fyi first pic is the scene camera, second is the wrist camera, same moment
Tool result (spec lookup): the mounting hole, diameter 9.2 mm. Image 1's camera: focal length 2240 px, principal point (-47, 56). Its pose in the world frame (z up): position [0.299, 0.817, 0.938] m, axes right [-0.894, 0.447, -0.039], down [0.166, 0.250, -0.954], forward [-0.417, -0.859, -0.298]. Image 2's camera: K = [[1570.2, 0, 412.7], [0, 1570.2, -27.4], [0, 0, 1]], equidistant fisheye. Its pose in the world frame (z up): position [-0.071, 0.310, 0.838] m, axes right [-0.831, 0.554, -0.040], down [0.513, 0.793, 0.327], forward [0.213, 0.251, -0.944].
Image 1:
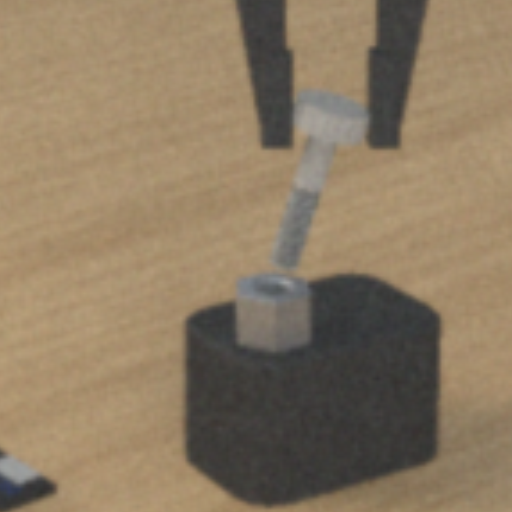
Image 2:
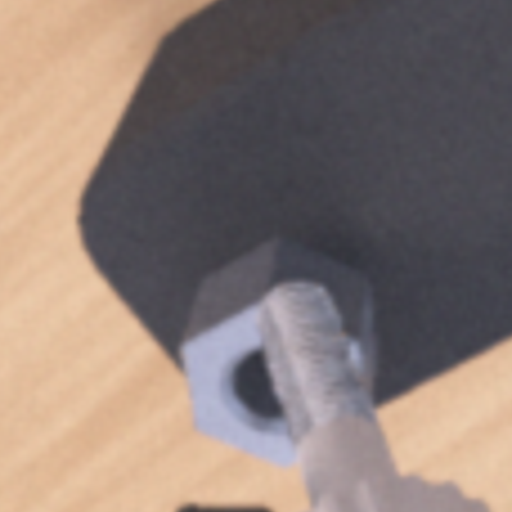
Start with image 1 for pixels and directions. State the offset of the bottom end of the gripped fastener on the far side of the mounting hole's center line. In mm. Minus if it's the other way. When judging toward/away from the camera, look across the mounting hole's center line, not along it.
10
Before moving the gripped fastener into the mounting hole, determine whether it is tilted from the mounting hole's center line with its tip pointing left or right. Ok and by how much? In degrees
16° left
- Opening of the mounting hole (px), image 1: (272, 286)
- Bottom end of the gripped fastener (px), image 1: (282, 264)
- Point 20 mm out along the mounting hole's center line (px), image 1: (273, 214)
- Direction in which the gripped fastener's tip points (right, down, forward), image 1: [-0.24, 0.92, 0.32]
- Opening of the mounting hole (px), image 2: (274, 390)
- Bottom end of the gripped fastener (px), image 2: (295, 315)
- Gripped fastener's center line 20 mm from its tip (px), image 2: (335, 432)
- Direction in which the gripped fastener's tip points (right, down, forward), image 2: [-0.24, -0.32, 0.92]
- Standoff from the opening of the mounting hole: 2 mm
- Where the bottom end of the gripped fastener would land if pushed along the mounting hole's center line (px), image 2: (297, 306)
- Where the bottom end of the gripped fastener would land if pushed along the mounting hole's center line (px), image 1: (282, 271)
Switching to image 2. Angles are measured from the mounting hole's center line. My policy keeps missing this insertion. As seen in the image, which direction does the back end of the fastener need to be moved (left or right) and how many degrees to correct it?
Left, 16 degrees
